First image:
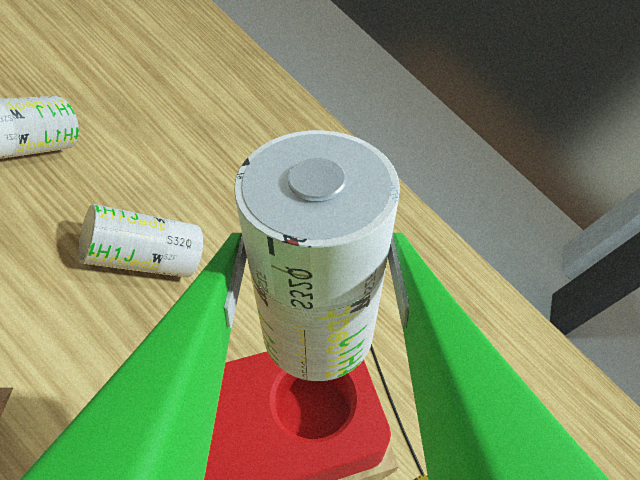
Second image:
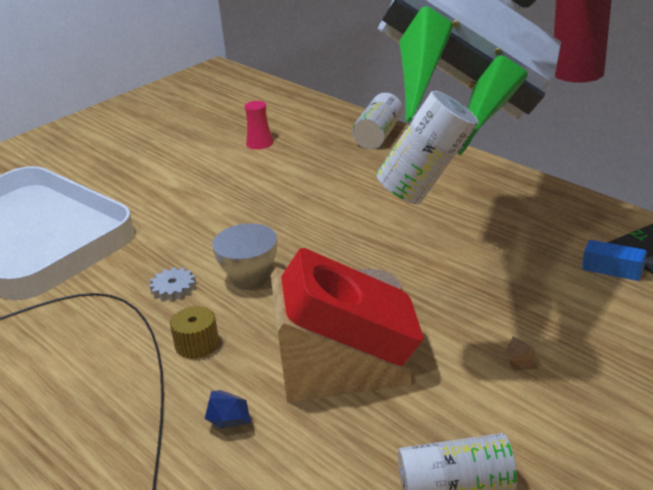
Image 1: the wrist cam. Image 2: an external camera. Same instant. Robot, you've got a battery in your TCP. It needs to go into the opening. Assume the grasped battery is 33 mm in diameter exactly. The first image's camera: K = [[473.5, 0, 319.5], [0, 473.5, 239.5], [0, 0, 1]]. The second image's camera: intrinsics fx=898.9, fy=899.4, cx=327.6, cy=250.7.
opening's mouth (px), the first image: (313,397)
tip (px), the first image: (317,328)
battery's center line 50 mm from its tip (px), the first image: (317,217)
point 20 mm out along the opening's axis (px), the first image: (312,378)
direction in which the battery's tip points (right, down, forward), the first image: [0.00, 0.63, 0.78]
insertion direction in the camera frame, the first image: [0.00, 0.63, 0.78]
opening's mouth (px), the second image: (338,284)
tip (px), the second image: (398,187)
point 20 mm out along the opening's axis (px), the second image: (354,261)
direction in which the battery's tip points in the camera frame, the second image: [-0.51, 0.75, 0.42]
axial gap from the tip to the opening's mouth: 74.7 mm
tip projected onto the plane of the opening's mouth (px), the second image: (336,277)
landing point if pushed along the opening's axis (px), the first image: (318,413)
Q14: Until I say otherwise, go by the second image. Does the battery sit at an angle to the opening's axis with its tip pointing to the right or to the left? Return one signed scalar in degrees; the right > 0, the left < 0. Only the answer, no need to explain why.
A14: 0
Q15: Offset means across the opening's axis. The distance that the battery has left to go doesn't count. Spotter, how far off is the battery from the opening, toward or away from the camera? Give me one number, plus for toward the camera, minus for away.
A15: -6.8 mm
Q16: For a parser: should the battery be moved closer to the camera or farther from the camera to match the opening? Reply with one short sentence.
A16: It should be moved closer to the camera.
